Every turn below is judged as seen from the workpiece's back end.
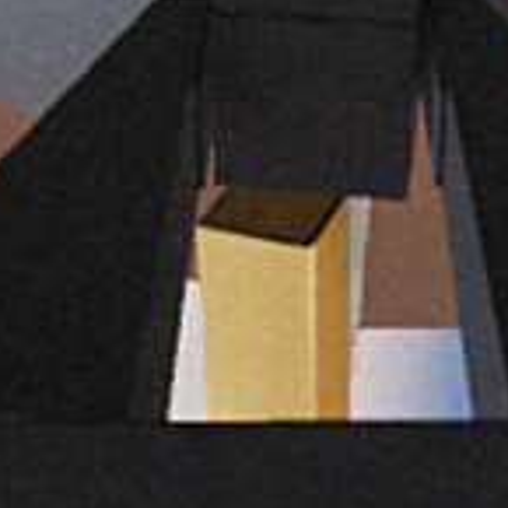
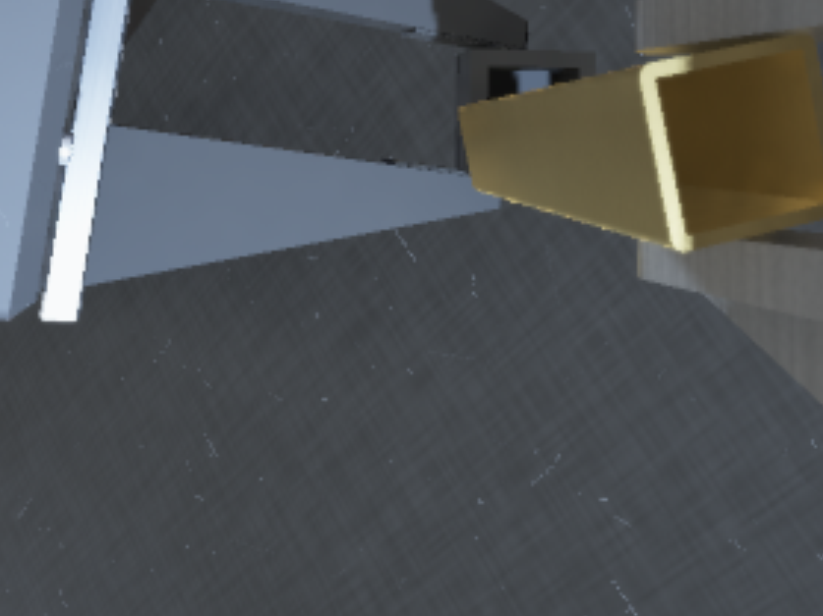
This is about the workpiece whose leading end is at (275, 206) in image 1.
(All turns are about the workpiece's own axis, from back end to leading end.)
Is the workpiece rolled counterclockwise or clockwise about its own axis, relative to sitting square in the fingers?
counterclockwise

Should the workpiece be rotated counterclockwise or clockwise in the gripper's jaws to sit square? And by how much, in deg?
clockwise, 11 degrees

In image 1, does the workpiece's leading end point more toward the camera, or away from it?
toward
